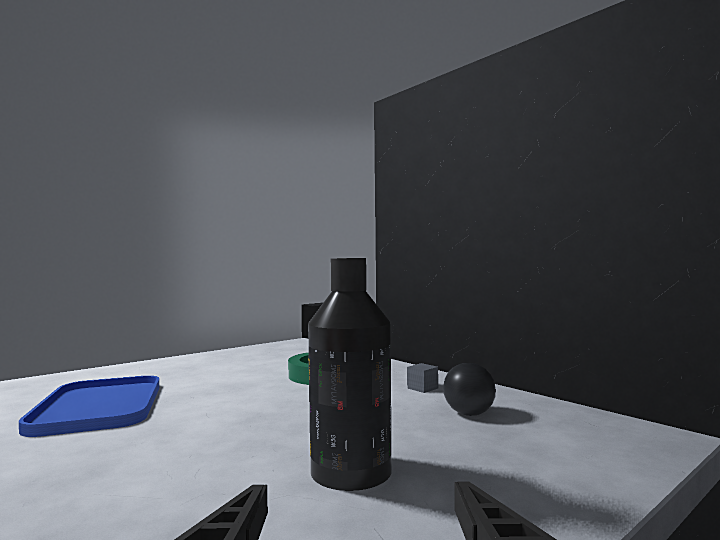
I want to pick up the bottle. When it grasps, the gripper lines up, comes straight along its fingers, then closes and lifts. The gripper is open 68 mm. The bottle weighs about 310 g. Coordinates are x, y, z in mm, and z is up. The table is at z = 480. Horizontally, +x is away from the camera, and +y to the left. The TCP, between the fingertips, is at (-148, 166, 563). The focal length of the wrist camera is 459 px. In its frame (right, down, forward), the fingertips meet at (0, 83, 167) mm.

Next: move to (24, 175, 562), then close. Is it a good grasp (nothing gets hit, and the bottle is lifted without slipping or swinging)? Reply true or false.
false

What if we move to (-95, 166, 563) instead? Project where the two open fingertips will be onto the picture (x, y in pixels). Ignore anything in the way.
(289, 441) and (431, 439)

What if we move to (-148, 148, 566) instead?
(317, 489) and (503, 486)

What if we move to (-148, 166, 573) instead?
(267, 470) and (454, 468)
